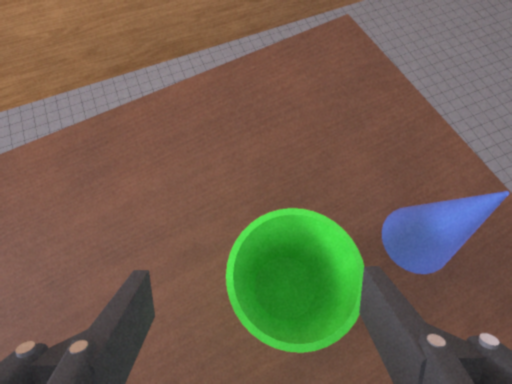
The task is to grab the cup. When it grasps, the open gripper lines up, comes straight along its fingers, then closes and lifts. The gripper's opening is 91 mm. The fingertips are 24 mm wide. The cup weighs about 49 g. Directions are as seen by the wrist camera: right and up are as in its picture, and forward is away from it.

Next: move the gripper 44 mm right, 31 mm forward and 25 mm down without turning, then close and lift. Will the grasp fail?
Yes.

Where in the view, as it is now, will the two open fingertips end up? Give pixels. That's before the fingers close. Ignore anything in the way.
[253, 321] and [423, 318]

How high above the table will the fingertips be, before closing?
56 mm
